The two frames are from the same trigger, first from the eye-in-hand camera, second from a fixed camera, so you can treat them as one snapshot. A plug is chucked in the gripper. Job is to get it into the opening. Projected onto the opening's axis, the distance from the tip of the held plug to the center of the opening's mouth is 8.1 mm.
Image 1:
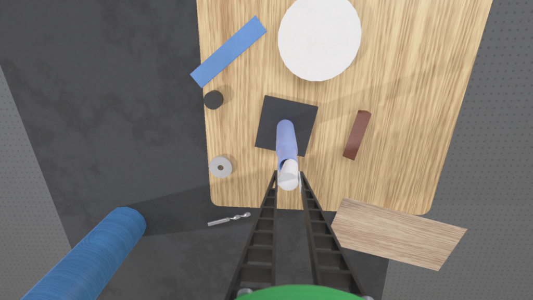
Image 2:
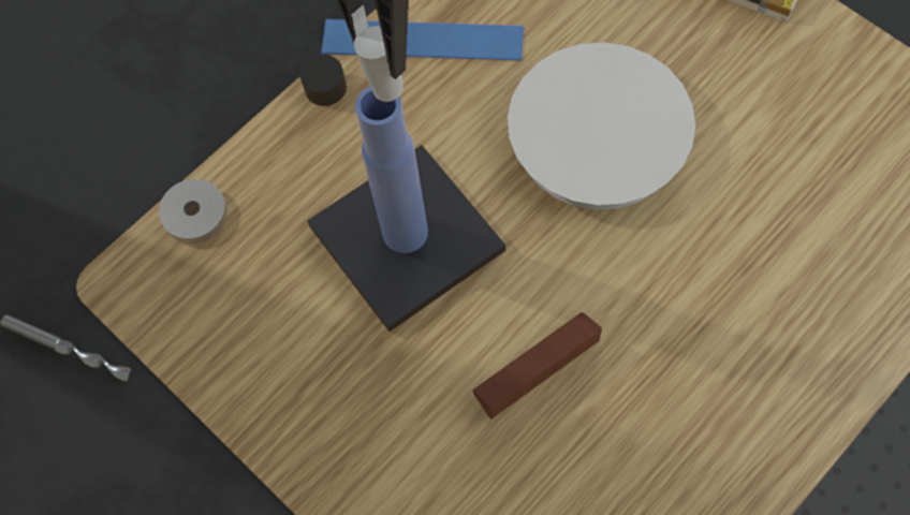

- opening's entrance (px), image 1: [287, 166]
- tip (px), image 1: [290, 165]
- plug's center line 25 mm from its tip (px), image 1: [288, 179]
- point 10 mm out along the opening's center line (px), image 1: [288, 171]
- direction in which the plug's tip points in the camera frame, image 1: [0.16, -0.36, 0.92]
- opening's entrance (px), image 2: [378, 104]
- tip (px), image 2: [388, 88]
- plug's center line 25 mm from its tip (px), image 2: [376, 48]
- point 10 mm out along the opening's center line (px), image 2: [375, 91]
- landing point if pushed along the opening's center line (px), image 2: [390, 100]
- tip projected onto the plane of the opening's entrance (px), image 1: [290, 161]

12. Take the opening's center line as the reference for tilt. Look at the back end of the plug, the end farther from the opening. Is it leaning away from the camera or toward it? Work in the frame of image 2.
Away

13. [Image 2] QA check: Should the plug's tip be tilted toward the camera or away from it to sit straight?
The tip should be tilted 5° away from the camera.

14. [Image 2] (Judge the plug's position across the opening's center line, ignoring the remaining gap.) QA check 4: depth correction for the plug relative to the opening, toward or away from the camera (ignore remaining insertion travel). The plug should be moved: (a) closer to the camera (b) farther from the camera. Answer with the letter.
a

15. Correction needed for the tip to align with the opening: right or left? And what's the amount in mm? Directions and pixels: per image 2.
left, 5 mm

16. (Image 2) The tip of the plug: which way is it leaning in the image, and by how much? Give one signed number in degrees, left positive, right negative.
-4°

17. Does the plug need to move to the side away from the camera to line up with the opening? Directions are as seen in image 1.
Yes

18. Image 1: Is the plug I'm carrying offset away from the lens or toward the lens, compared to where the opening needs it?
It's offset toward the lens.
